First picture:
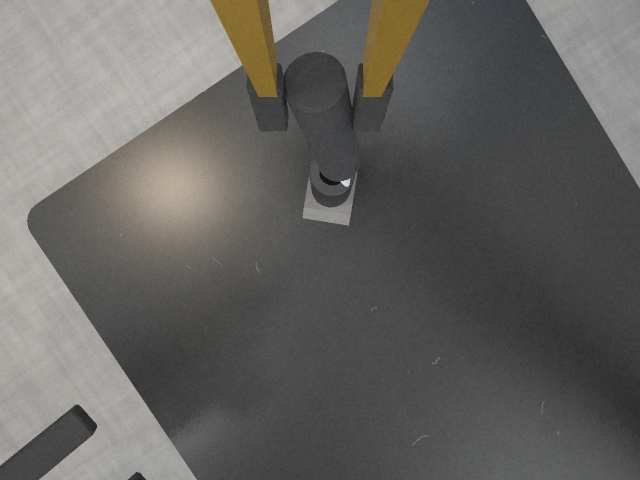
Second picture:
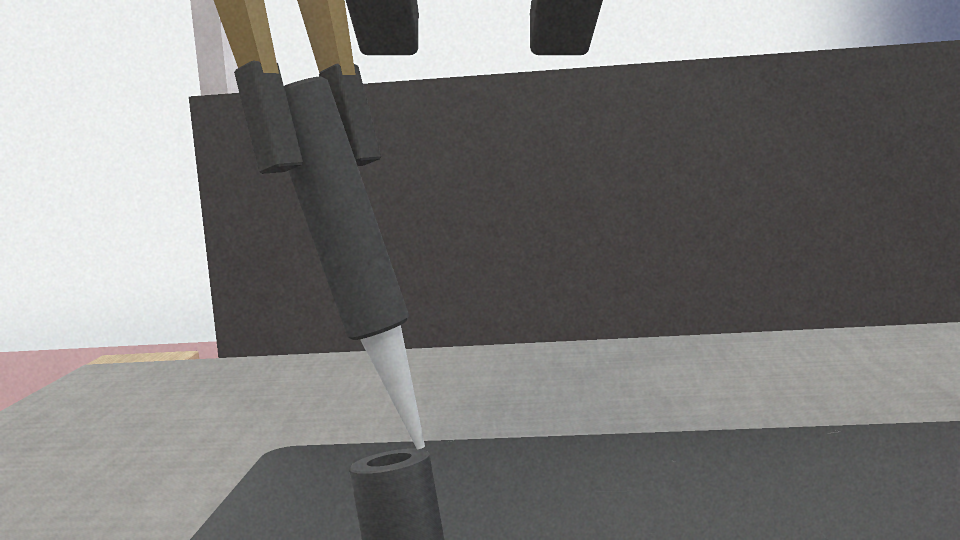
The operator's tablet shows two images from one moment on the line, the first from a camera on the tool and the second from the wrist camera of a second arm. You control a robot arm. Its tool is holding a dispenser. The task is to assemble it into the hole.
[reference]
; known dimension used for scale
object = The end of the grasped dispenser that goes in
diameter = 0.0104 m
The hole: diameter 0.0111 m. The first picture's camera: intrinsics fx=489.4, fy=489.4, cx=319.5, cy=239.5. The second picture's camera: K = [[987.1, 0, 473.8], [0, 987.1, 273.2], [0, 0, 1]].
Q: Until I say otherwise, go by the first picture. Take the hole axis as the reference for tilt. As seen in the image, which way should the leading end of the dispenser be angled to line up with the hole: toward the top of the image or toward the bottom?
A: top
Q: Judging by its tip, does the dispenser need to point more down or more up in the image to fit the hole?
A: up
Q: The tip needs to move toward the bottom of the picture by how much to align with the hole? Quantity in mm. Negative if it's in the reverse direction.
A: -5.3
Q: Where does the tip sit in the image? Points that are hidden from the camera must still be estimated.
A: [346, 184]
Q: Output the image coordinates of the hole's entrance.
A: [332, 172]
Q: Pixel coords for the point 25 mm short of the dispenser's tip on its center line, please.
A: [340, 166]
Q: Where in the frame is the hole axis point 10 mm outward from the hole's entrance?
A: [332, 167]
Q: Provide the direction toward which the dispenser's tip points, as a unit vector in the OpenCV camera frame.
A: [0.14, 0.16, 0.98]
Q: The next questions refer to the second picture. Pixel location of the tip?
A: [420, 447]
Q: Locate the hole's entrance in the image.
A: [389, 459]
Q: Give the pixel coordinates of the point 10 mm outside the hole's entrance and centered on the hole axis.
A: [382, 419]
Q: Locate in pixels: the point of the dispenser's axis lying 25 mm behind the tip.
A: [387, 351]
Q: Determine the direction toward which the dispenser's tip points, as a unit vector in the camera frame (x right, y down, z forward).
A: [0.32, 0.94, 0.10]
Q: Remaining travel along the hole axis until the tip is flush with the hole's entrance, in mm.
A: 1.3 mm
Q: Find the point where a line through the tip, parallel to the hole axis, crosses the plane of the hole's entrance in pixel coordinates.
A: [421, 452]
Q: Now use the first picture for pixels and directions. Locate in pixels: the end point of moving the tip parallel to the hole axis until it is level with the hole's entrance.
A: [346, 184]
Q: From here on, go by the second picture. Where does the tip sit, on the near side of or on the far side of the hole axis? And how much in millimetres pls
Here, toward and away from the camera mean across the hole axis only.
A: 0.6 mm to the far side
